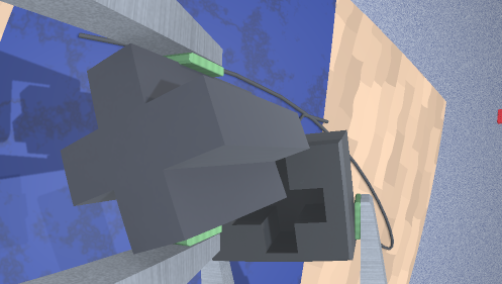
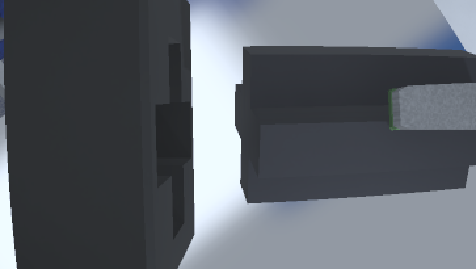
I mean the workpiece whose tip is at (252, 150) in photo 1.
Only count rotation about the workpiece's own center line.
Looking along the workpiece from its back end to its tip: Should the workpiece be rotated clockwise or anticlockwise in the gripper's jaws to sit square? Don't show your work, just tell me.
Clockwise
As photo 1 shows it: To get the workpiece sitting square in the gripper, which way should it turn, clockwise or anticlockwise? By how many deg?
Clockwise, 20.2°
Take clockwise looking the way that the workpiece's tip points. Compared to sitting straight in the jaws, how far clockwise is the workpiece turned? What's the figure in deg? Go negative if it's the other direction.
-20.2
